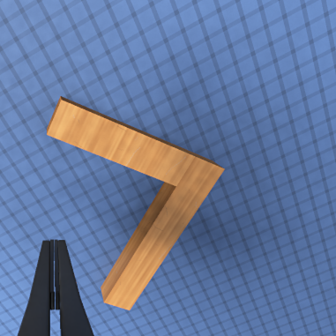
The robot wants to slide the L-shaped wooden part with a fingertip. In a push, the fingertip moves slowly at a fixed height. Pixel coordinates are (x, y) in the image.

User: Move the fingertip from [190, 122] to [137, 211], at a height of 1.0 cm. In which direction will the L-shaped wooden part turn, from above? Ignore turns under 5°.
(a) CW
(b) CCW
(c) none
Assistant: c
